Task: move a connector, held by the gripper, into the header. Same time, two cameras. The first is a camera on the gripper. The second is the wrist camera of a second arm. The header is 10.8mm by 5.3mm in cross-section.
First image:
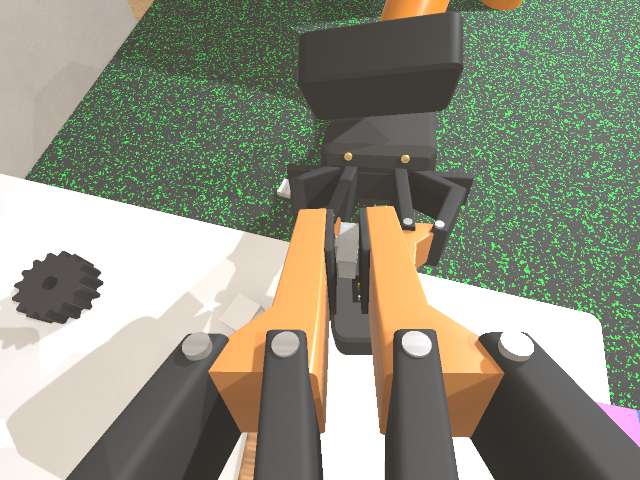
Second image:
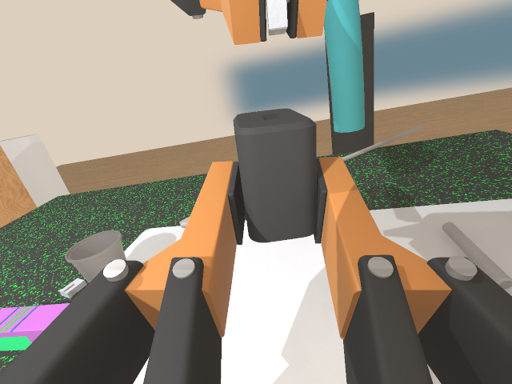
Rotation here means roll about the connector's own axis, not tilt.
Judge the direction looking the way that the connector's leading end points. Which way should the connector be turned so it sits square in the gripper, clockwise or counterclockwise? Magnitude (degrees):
Counterclockwise, 8°
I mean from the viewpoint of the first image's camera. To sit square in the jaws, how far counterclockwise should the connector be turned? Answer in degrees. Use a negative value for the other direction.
8
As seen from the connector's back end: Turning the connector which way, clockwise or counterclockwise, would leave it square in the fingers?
Counterclockwise
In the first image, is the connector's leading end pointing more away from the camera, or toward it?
Away
